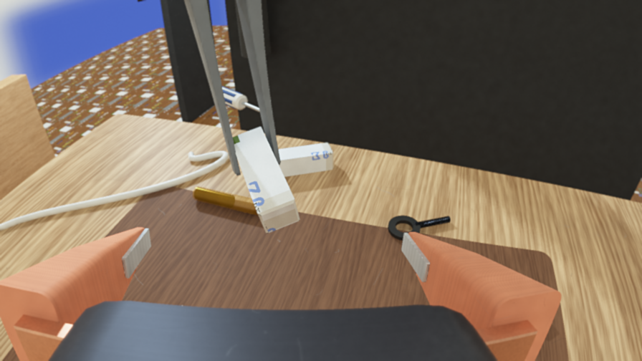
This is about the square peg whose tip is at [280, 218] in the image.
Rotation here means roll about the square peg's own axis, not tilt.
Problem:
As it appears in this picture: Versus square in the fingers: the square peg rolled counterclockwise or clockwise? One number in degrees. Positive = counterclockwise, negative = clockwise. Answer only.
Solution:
10
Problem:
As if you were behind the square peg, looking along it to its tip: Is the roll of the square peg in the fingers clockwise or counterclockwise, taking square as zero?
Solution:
Clockwise
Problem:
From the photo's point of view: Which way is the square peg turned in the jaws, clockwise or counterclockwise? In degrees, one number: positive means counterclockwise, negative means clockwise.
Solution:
10
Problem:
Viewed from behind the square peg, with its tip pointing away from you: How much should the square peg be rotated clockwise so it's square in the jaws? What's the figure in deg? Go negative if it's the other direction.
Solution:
-10
